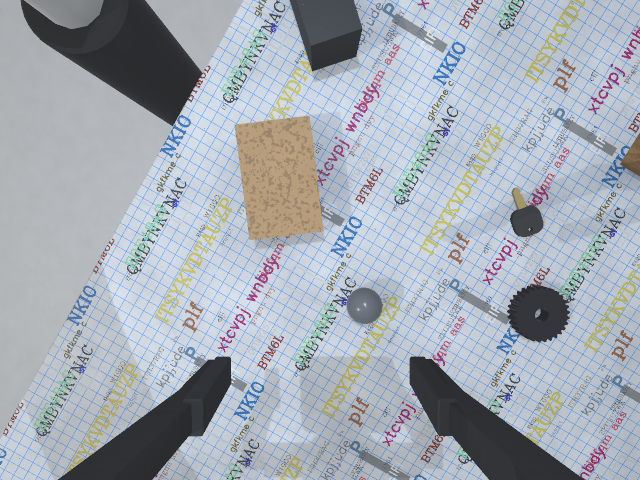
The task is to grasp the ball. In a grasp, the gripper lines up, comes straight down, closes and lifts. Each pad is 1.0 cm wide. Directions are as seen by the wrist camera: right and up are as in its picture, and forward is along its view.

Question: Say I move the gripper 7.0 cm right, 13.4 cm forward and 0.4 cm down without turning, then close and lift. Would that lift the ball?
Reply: No.

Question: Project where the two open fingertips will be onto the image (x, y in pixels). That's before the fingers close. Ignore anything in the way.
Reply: (353, 314) and (448, 313)

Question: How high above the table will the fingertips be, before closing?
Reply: 1.9 cm

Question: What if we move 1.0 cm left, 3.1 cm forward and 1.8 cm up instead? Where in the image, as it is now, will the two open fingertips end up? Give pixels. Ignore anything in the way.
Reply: (227, 315) and (375, 315)

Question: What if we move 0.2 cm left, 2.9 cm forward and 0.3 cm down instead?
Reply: (242, 354) and (392, 354)

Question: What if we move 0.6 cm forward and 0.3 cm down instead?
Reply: (234, 372) and (406, 372)

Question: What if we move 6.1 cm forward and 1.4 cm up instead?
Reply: (256, 310) and (383, 310)
